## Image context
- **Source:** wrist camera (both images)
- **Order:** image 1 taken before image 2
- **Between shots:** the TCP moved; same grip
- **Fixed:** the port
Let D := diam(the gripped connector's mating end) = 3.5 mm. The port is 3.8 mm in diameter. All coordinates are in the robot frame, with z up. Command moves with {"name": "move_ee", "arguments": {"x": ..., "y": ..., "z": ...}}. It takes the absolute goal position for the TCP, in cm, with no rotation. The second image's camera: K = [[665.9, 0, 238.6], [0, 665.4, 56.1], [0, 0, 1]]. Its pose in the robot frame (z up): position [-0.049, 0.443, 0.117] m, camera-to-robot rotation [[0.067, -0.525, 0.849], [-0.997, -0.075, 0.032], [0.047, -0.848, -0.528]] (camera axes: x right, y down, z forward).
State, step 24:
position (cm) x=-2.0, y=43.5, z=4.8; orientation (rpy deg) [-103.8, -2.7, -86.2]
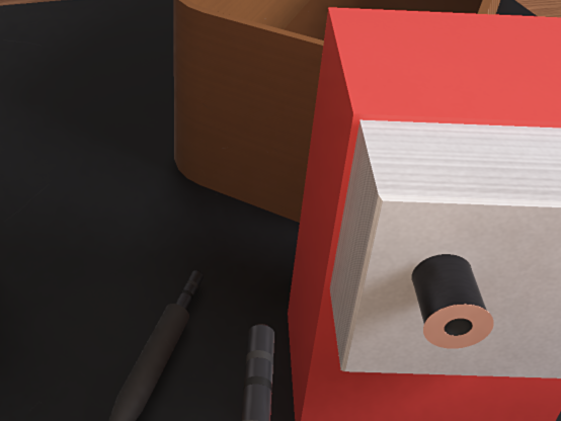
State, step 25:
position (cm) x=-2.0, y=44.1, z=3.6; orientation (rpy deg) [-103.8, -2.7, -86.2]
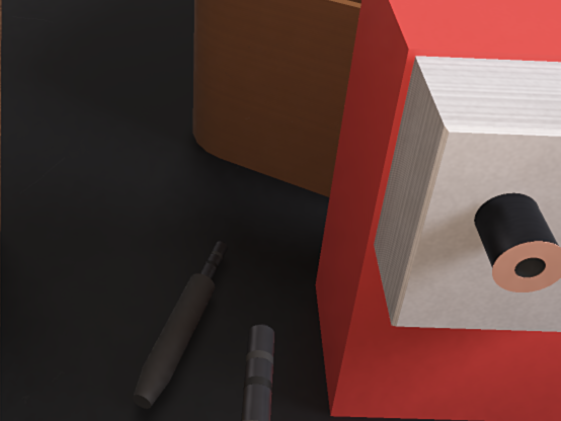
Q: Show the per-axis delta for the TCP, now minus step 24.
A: x=0.0, y=0.6, z=-1.2
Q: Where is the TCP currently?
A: x=-2.0, y=44.1, z=3.6
